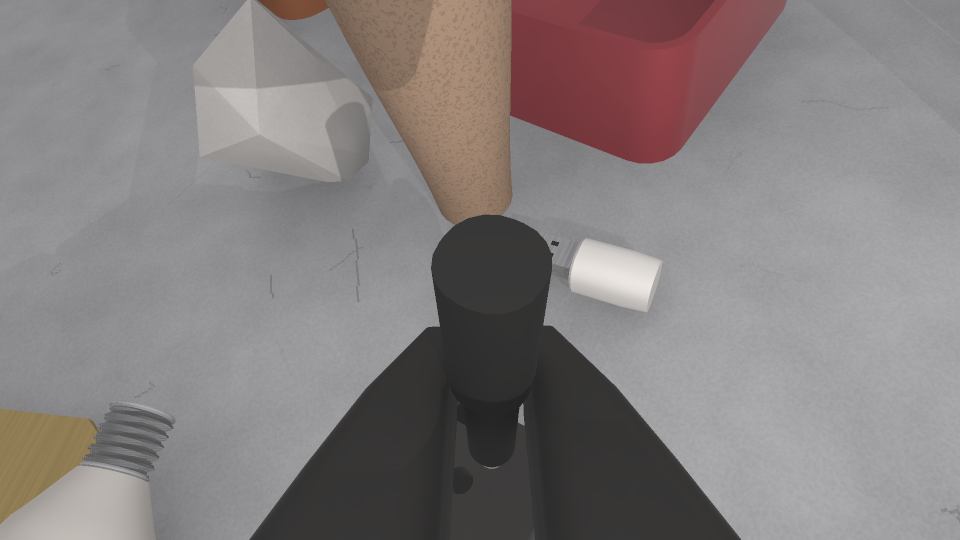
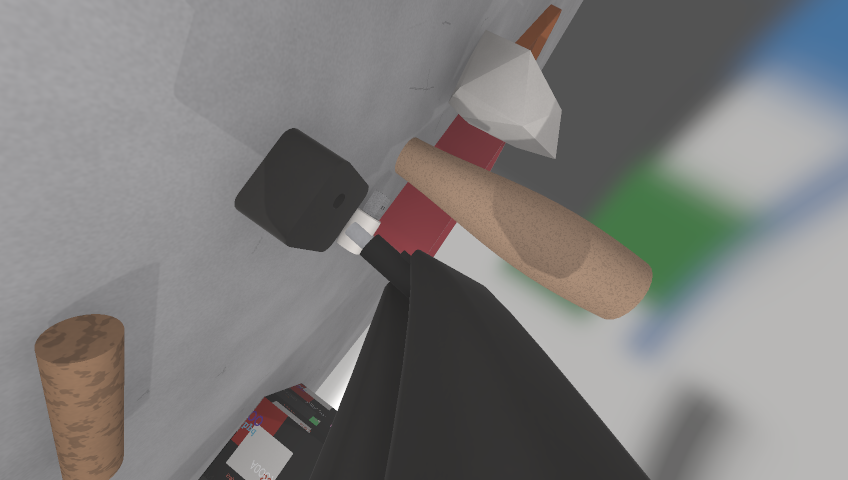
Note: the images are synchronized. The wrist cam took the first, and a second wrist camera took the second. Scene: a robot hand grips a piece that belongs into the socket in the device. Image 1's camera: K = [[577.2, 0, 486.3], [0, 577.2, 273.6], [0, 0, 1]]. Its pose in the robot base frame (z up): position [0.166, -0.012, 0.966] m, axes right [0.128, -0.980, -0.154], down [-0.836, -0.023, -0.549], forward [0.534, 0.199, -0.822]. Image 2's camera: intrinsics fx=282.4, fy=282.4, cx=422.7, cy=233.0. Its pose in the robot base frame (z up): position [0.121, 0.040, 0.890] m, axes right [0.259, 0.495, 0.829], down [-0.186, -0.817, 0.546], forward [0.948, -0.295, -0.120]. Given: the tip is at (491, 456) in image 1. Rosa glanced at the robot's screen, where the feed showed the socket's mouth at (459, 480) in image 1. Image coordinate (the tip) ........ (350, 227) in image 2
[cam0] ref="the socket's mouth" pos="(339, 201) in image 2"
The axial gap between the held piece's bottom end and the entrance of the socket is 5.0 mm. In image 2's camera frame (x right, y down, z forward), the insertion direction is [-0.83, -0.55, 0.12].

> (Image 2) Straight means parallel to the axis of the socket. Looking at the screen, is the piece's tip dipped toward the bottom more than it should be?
No

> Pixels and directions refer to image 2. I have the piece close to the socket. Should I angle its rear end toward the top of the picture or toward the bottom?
Top

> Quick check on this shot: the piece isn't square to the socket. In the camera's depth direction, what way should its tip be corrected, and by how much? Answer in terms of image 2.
Away from the camera, 4°

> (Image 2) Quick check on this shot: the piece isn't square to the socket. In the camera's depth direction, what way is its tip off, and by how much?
Toward the camera, 4°

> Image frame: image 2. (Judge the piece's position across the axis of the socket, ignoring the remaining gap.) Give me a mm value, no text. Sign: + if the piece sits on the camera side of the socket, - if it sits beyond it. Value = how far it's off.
-5.8

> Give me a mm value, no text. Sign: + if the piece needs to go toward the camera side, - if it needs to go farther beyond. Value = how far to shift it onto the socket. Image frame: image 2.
5.8

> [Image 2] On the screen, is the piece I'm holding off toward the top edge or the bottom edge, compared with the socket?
bottom

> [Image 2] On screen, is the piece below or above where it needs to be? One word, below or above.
below
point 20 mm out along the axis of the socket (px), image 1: (435, 447)
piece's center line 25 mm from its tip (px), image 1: (491, 405)
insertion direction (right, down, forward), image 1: [0.15, 0.55, 0.82]
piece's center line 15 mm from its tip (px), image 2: (389, 262)
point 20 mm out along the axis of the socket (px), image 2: (398, 241)
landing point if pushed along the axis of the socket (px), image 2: (336, 218)
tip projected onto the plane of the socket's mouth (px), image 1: (495, 463)
